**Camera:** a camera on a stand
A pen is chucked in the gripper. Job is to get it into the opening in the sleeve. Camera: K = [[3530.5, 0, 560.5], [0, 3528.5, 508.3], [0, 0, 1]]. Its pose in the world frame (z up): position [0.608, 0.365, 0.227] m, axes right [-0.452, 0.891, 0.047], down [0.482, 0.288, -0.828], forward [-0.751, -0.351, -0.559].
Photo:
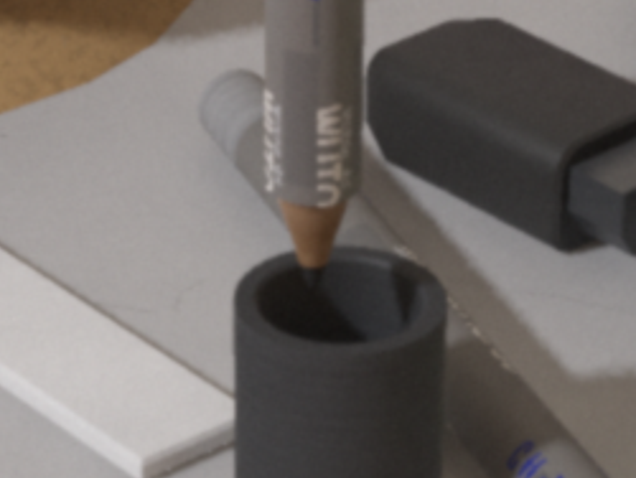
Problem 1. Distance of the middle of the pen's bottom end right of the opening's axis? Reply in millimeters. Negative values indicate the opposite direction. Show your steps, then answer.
Leading end at [313, 285], opening at [340, 298]
Gap along the axis ≈ 1.8 mm
Pushed straight in, it lands at [313, 299]
Its miss has a component of 27.7 px left
Scale that way ≈ 9.15 px/mm
Offset = 27.7 / 9.15 = 3.0 mm
Answer: -3.0
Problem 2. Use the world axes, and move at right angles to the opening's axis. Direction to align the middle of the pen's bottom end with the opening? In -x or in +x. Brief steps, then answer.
Move right ≈ 3.0 mm, along [-0.50, 0.87, 0.00]
Move away from the camera ≈ 0.2 mm, along [-0.87, -0.50, 0.00]
x: 3.0 × -0.5 + 0.2 × -0.87 = -1.7 mm
Answer: -x
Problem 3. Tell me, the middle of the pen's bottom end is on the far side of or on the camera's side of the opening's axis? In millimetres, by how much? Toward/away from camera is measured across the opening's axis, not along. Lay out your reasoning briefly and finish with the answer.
Leading end at [313, 285], opening at [340, 298]
Gap along the axis ≈ 1.8 mm
Pushed straight in, it lands at [313, 299]
Its miss has a component of 1.1 px towards the camera
Scale that way ≈ 4.67 px/mm
Offset = 1.1 / 4.67 = 0.2 mm
Answer: 0.2 mm to the camera's side
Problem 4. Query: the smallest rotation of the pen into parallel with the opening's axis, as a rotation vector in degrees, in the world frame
[0, 0, 0]
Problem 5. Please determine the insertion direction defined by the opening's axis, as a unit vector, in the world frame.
[0.00, 0.00, -1.00]
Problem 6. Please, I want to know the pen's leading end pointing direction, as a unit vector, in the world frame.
[0.00, 0.00, -1.00]
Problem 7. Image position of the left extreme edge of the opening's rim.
[257, 297]
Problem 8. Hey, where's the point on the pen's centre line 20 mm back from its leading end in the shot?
[314, 122]
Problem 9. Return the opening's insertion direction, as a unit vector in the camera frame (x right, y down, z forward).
[-0.05, 0.83, 0.56]
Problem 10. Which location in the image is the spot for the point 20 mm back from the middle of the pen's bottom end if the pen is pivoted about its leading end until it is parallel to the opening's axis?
[314, 122]
